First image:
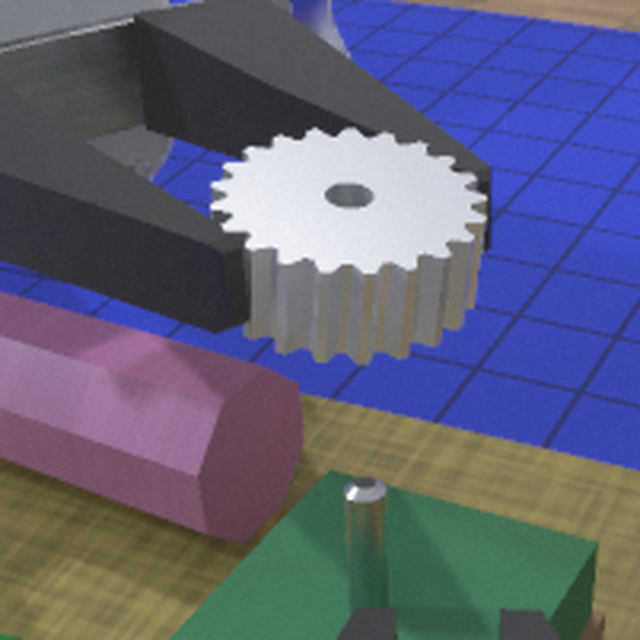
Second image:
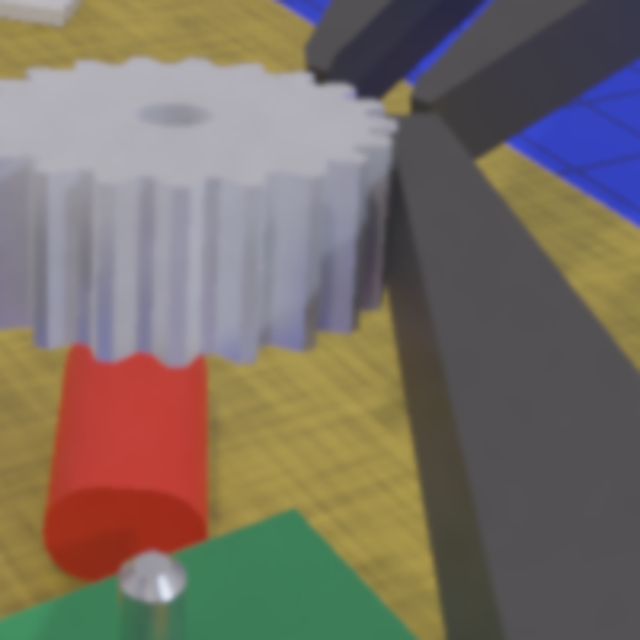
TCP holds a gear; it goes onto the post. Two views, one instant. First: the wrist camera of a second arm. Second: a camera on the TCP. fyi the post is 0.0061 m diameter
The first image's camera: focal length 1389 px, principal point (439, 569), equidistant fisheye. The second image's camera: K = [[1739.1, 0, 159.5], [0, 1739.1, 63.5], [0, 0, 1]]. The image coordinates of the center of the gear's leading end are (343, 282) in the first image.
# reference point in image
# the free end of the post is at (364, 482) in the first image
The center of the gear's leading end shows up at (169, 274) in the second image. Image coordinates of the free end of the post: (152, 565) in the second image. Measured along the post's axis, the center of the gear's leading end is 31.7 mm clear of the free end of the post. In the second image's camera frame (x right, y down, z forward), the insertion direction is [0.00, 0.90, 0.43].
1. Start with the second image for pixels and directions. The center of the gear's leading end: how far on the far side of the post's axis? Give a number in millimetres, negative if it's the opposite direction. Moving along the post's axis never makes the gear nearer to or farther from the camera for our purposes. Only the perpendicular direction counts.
-1.4
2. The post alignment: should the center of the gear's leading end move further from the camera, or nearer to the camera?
Further
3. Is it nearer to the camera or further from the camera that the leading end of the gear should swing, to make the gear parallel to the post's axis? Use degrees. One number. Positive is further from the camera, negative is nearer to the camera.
11
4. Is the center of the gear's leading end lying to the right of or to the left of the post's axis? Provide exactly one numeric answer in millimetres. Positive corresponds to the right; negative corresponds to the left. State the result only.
1.4
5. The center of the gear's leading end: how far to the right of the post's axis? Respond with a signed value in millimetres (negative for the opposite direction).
1.4
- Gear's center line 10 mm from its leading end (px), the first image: (347, 218)
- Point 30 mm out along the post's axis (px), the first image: (359, 294)
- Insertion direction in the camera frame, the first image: [0.00, 0.79, 0.61]
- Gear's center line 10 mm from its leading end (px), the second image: (172, 156)
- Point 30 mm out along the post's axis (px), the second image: (152, 281)
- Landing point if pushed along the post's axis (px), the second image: (168, 576)
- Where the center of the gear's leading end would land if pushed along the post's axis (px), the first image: (350, 481)
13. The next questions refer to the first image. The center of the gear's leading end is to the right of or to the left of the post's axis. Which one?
Left
